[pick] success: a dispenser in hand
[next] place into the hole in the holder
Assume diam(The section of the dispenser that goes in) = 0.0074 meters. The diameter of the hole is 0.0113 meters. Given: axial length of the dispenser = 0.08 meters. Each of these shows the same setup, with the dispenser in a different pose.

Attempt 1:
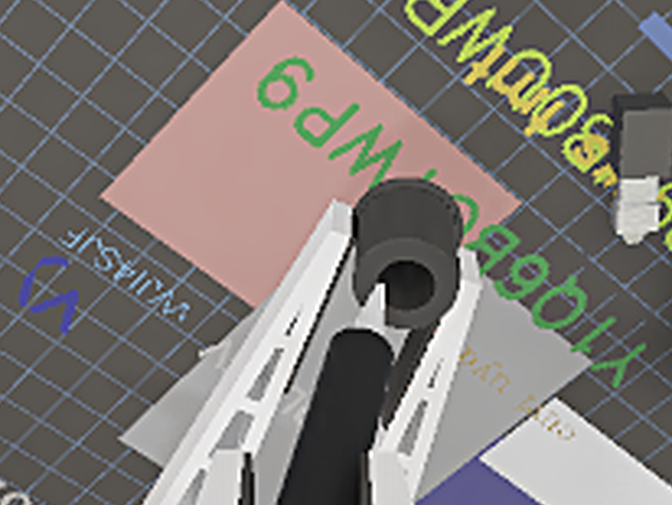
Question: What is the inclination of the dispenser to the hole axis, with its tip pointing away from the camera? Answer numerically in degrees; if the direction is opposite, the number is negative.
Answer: -3
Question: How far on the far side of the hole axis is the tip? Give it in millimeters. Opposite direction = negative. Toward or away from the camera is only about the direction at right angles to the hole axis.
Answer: +0.2
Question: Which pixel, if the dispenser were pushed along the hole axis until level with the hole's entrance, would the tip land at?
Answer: (380, 285)
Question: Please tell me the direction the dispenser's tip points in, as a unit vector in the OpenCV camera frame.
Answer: [0.22, -0.48, 0.85]
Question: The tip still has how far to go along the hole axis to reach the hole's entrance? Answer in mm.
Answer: 0.3 mm

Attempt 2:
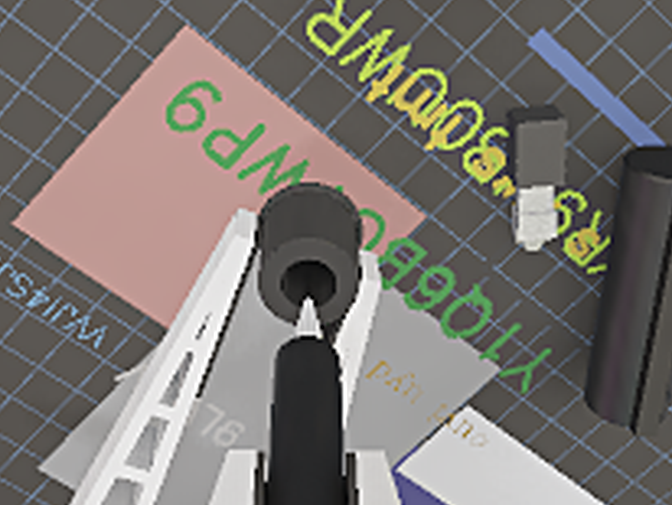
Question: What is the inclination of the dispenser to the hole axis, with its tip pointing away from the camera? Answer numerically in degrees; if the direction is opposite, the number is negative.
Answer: 0
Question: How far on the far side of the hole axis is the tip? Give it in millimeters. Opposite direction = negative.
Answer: 0.0
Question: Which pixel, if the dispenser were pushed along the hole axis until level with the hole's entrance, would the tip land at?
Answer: (308, 284)
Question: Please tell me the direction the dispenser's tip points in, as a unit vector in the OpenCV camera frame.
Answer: [0.01, -0.42, 0.91]
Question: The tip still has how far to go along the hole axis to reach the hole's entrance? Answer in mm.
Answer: 6.7 mm

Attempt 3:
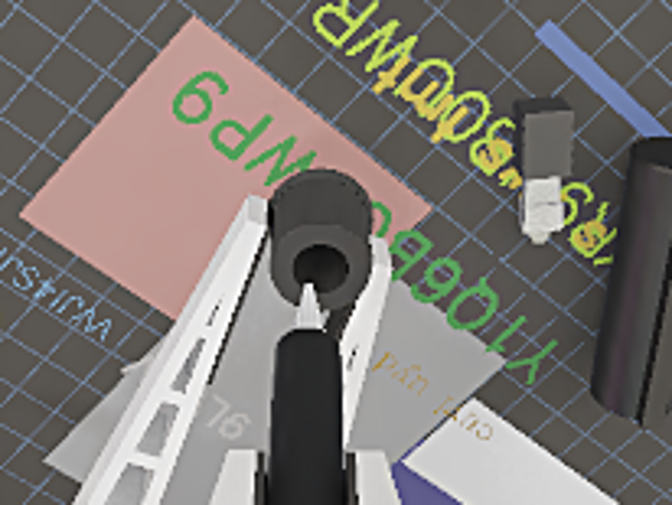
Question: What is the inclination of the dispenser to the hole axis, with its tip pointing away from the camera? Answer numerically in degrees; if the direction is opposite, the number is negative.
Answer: -4
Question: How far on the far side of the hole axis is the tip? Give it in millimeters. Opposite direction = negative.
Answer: -0.8
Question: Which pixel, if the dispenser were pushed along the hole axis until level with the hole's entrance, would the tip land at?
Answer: (309, 265)
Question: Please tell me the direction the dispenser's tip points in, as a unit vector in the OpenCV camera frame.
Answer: [0.01, -0.48, 0.88]
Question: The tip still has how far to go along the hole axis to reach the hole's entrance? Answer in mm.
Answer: 8.3 mm

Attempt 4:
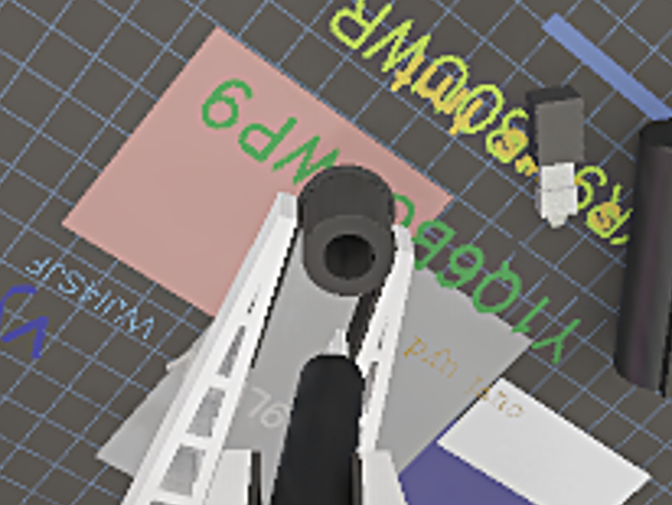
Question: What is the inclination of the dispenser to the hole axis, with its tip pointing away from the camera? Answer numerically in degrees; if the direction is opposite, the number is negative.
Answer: +7
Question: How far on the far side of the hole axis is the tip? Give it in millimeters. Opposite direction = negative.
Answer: +1.5
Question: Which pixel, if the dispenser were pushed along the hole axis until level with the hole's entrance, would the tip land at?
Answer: (338, 263)
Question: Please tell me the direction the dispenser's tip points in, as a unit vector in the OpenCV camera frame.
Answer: [0.11, -0.30, 0.95]
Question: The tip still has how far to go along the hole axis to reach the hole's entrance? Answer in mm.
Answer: 27.2 mm
